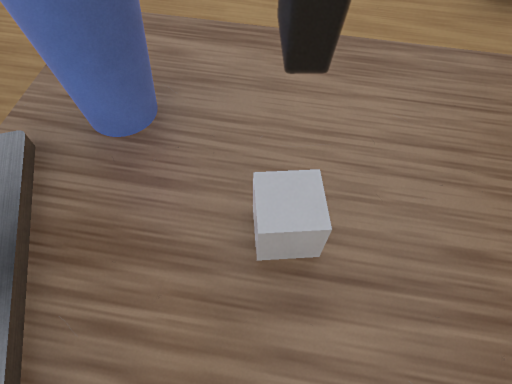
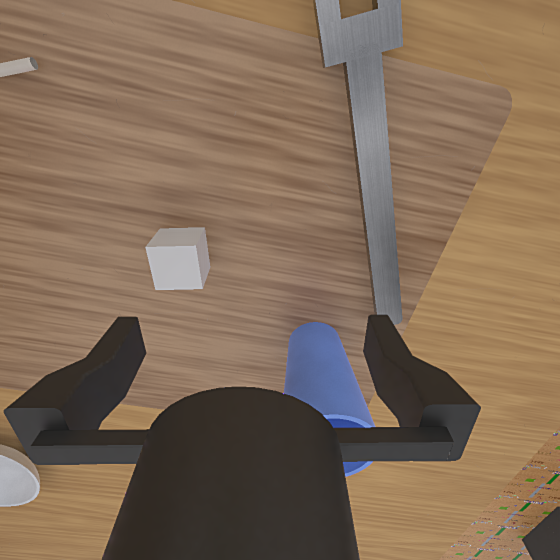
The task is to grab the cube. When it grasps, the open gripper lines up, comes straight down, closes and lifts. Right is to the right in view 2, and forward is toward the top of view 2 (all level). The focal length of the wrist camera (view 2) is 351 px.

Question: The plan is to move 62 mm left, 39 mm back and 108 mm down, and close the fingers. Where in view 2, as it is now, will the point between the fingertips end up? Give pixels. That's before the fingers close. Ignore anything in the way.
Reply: [181, 285]

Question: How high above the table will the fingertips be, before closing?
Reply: 26 mm

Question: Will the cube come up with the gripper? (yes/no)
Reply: yes

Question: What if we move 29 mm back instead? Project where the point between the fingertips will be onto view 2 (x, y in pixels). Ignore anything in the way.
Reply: [256, 384]

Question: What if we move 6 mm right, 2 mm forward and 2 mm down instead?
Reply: [269, 330]

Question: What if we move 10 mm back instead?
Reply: [254, 352]
